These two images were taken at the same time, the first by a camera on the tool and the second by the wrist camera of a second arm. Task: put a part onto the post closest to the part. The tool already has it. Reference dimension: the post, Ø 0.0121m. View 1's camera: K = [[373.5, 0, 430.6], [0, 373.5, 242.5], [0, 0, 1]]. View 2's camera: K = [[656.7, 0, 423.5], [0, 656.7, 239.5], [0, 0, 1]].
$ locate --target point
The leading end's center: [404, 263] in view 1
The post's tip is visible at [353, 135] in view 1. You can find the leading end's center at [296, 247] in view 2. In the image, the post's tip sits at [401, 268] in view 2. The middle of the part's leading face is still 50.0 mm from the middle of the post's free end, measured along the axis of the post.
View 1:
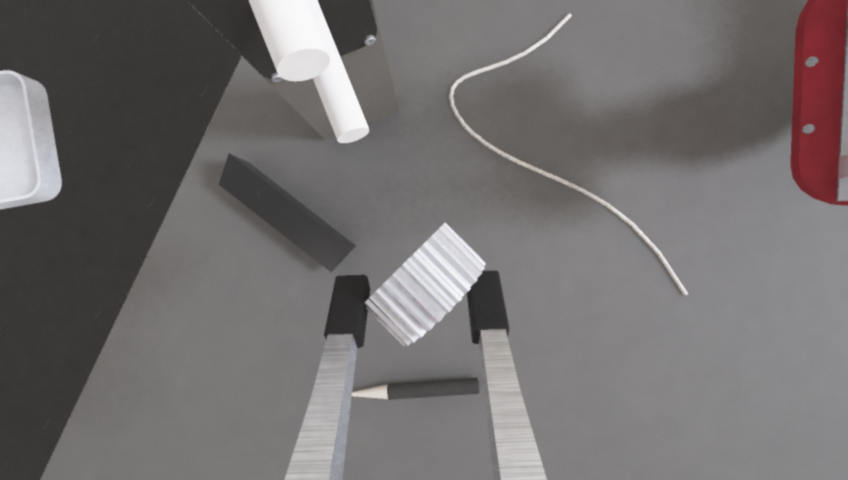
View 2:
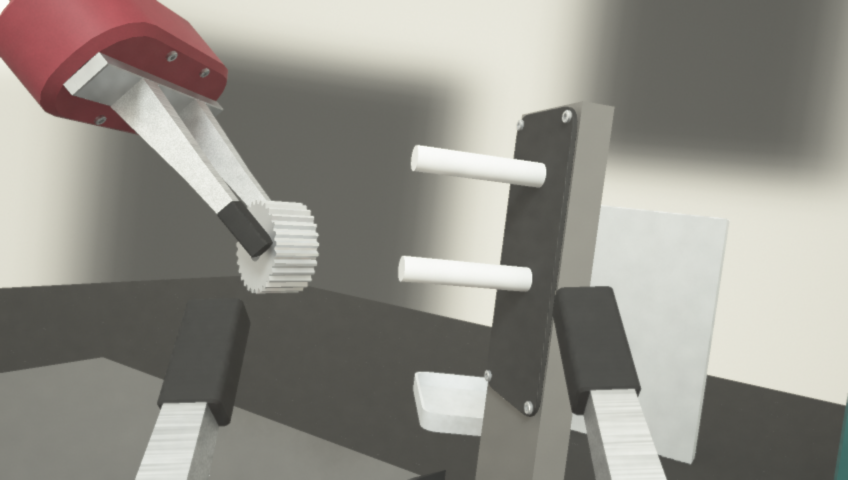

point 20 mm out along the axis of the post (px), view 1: [373, 186]
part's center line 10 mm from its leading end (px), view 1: [424, 283]
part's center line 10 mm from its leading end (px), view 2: [275, 247]
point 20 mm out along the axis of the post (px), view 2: [360, 264]
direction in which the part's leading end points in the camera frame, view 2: [0.78, 0.03, 0.63]
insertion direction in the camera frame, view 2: [0.95, 0.10, 0.28]
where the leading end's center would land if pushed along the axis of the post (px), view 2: [403, 257]
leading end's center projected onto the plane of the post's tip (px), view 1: [351, 130]

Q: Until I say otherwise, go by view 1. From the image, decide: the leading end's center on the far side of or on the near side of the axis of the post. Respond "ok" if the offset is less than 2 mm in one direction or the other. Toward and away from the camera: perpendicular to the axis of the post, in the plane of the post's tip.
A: near side

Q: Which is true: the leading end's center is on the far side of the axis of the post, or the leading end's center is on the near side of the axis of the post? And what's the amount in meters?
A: 0.005 m to the near side

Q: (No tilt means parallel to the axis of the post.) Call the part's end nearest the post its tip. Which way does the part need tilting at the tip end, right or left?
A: Right
